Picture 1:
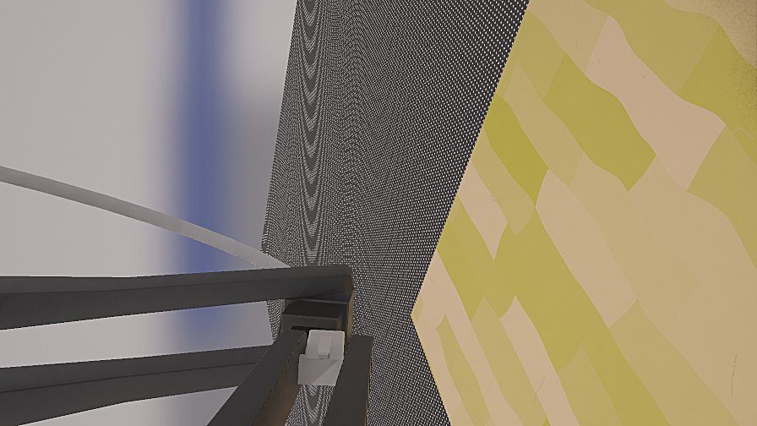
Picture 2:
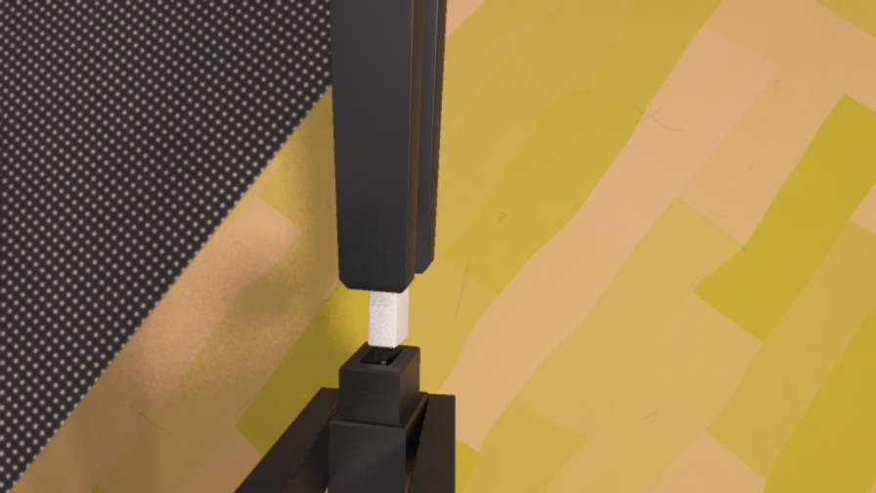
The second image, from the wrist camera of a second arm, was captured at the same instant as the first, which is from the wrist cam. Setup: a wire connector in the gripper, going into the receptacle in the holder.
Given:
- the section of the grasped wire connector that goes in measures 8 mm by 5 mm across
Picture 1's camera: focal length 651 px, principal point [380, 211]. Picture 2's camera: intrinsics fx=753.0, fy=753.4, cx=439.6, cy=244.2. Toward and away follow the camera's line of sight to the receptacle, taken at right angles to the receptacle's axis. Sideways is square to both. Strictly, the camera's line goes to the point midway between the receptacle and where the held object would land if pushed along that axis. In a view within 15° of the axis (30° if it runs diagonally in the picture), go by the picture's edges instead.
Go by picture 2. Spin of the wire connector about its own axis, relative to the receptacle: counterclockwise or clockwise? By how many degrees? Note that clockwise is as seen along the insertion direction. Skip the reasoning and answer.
0.0°

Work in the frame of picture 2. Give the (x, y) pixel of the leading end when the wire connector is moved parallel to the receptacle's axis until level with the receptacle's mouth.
[388, 347]

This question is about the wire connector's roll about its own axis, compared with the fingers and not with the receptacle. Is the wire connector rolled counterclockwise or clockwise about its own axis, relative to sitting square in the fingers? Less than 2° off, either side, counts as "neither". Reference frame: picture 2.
neither

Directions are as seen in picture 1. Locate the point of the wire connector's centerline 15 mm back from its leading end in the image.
[323, 363]

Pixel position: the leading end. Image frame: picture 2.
[388, 341]

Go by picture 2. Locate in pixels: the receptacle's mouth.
[381, 355]

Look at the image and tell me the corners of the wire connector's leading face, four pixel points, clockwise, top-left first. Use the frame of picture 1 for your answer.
[309, 329], [344, 330], [343, 351], [308, 350]

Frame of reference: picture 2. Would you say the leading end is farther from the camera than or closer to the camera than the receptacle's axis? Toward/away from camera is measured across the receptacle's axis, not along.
farther

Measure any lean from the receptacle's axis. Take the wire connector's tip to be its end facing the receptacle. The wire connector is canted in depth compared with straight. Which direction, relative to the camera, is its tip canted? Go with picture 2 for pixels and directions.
Toward the camera

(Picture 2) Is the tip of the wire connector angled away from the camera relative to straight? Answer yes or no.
no

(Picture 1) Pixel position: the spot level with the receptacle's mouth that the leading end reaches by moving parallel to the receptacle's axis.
[327, 339]

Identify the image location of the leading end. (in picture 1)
[326, 340]

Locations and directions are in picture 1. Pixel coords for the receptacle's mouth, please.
[308, 337]

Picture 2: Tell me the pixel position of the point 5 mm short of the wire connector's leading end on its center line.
[388, 313]

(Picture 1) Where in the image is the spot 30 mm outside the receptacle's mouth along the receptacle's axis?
[282, 390]

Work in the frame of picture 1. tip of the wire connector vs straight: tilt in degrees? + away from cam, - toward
+2.6°

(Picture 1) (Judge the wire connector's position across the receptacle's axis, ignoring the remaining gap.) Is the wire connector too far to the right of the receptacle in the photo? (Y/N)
Y
